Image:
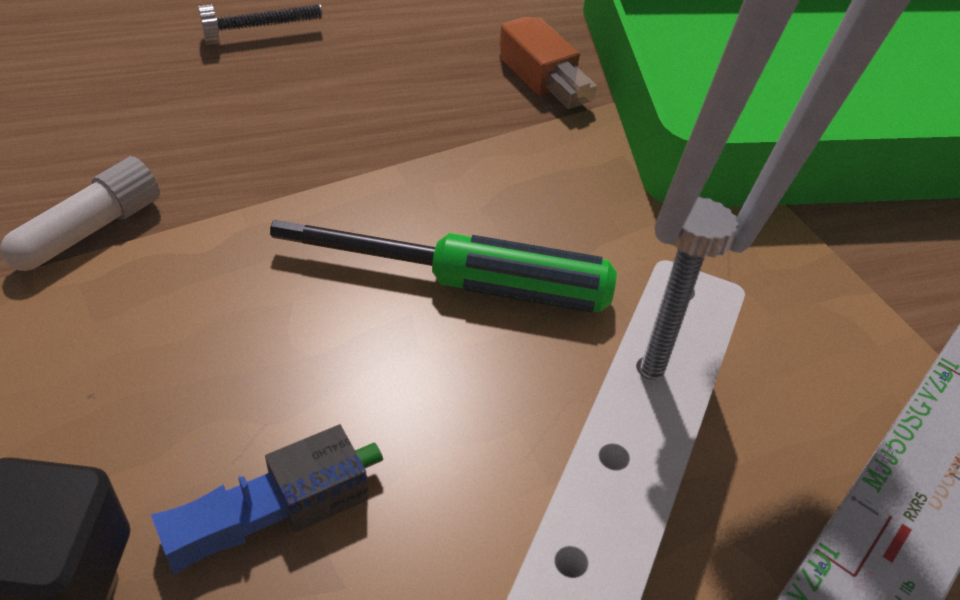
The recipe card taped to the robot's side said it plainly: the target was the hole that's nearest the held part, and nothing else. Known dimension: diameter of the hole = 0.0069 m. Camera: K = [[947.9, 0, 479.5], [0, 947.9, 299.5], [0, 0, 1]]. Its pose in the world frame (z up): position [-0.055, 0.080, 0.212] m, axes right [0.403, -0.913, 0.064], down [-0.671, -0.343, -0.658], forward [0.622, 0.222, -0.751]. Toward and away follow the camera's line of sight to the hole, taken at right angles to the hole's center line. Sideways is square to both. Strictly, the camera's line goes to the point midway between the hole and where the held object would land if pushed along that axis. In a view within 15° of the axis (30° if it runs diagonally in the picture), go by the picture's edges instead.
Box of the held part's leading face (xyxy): [640, 362, 664, 379]
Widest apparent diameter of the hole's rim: 29 px
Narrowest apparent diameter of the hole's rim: 22 px
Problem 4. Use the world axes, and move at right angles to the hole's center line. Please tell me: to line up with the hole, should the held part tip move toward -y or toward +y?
+y
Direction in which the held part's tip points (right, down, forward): [-0.11, 0.75, 0.65]
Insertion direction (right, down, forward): [-0.06, 0.66, 0.75]
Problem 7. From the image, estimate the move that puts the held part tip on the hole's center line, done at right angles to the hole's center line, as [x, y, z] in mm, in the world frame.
[1.5, 0.7, 0.0]
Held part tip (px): (652, 370)
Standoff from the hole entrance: 1 mm
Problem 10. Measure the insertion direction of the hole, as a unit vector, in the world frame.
[0.00, 0.00, -1.00]
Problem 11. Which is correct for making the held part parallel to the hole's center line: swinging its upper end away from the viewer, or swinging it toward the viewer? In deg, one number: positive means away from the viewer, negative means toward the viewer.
-8
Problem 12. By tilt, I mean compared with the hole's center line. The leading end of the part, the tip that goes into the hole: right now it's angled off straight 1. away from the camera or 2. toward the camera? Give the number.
2
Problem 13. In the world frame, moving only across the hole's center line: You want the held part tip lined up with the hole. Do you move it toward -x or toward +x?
+x
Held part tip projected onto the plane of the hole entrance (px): (651, 373)
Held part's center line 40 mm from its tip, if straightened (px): (691, 251)
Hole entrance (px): (650, 367)
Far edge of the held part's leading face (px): (654, 362)
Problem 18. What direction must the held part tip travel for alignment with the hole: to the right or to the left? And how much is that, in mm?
Left, 1 mm
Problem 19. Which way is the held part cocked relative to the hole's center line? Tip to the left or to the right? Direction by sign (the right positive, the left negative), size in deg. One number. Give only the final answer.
0
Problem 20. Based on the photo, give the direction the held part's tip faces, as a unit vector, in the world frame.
[-0.14, -0.01, -0.99]
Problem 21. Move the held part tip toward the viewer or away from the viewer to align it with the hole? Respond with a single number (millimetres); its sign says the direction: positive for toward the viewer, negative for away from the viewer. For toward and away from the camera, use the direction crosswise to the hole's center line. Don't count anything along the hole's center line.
-2
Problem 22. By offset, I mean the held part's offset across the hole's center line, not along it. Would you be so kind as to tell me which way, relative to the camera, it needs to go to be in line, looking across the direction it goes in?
Away from the camera
